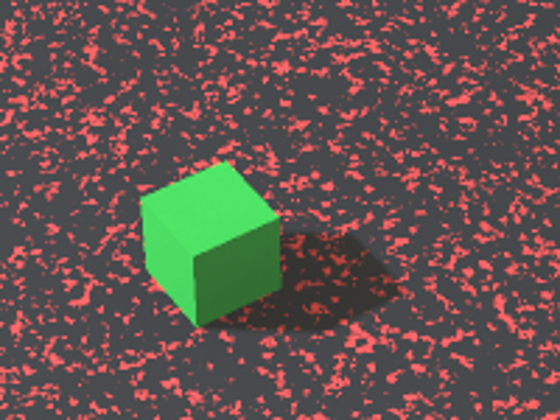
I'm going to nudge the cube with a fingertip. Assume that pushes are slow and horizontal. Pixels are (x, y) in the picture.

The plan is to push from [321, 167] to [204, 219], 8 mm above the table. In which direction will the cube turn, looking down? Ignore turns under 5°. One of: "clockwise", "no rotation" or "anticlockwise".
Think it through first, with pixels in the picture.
In the picture, it goes mostly left.
The center of mass is at [211, 243]. Projected to the push's height, it's at [211, 250].
The push's line passes above the center of mass.
Pushing left, above the center of mass, turns it counterclockwise.
Answer: anticlockwise
